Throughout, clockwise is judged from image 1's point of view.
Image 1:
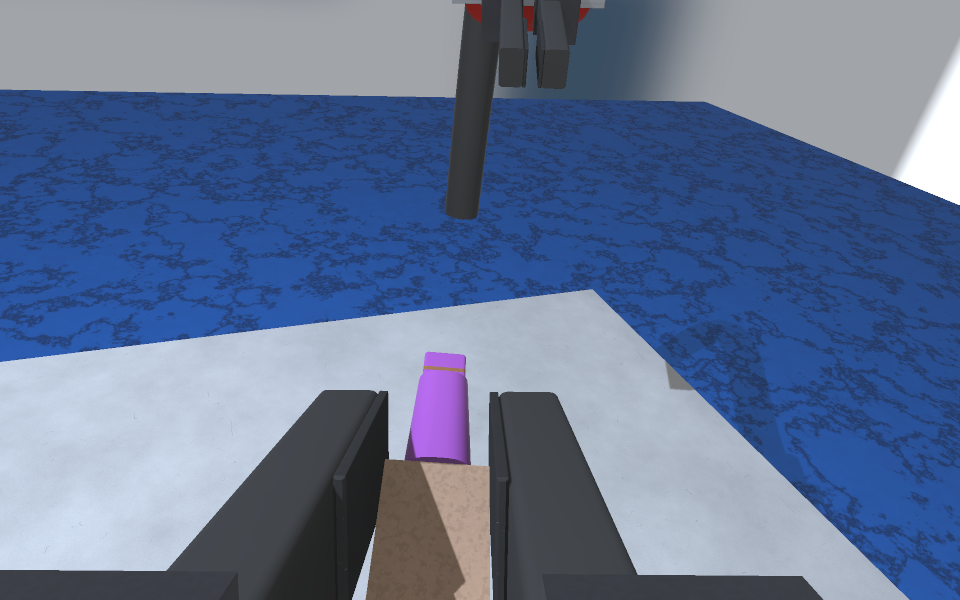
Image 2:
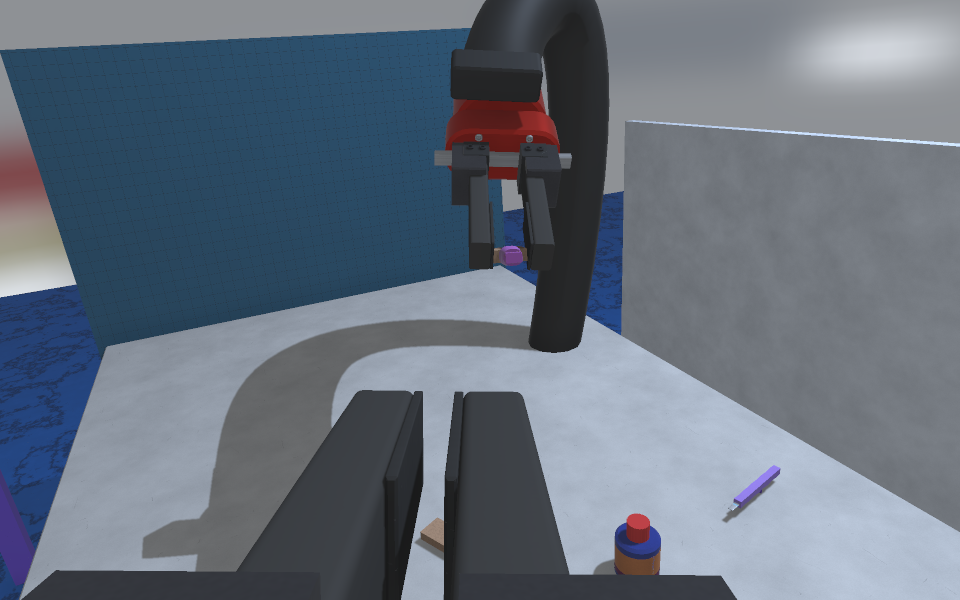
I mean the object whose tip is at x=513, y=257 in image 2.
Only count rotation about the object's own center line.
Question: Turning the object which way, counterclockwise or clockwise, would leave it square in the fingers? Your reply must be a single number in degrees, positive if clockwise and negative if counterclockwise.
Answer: -6
